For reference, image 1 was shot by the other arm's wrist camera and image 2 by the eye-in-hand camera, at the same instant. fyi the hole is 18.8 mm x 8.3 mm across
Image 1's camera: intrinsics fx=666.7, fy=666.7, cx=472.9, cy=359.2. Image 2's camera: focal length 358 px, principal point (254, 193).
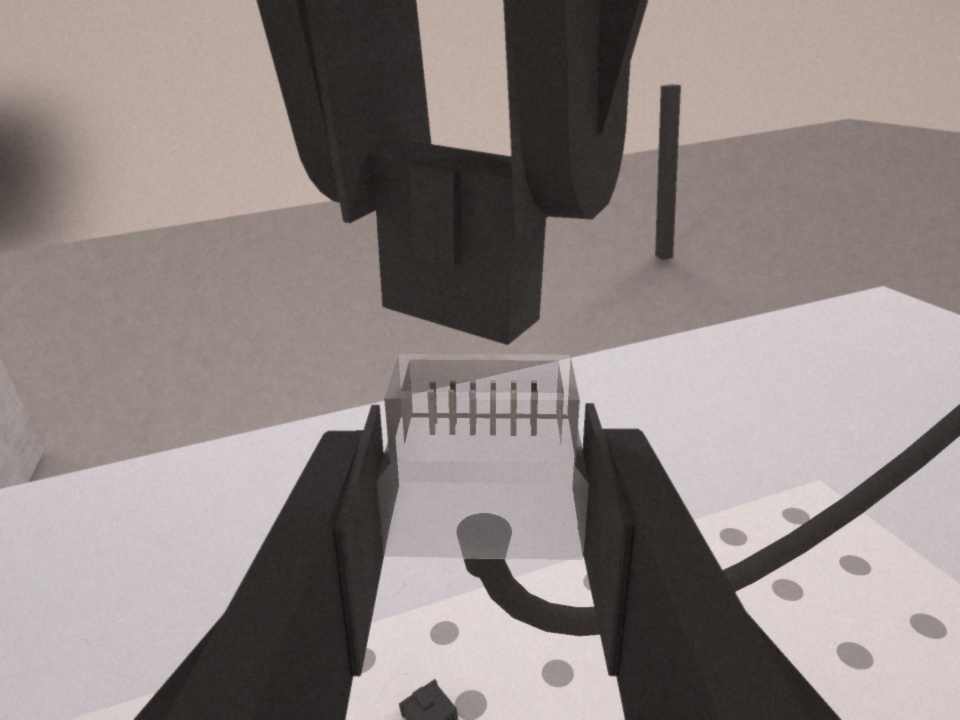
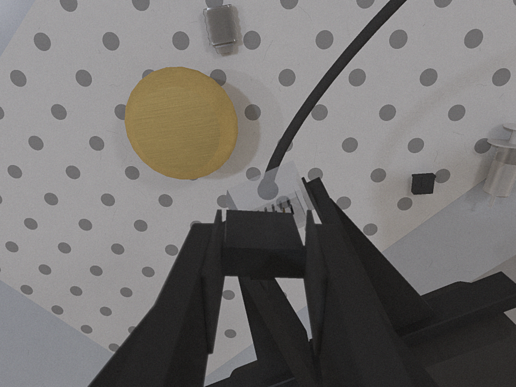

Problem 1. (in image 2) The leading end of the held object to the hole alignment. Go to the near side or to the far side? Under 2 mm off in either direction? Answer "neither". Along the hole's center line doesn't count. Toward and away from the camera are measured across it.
far side
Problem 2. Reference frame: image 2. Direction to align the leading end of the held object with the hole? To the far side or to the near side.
far side
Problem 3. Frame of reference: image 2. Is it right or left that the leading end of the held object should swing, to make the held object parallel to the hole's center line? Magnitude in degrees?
2° right
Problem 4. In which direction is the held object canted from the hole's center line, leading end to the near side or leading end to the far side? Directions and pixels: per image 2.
near side
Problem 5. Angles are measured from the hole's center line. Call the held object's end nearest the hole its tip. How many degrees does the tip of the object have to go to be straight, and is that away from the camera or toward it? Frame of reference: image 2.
3°, away from the camera
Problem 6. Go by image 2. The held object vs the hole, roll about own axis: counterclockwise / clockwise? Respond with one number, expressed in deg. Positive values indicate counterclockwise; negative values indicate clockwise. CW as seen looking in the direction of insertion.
-30
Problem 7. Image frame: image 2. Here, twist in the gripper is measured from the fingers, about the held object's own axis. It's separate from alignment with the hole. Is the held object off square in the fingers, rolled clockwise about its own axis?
yes
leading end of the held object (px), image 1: (459, 315)
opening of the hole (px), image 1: (482, 375)
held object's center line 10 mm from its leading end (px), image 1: (459, 236)
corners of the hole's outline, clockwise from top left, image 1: (409, 359), (558, 360), (564, 392), (400, 391)
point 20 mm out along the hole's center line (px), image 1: (481, 210)
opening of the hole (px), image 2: (272, 220)
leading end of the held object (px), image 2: (258, 222)
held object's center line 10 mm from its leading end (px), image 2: (261, 242)
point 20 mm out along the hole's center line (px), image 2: (277, 257)
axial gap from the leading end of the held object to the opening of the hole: 6.1 mm
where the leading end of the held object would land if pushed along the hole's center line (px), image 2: (257, 213)
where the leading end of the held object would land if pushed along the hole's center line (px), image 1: (460, 359)
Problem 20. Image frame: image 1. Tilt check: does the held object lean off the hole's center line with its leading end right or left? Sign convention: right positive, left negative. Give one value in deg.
-1
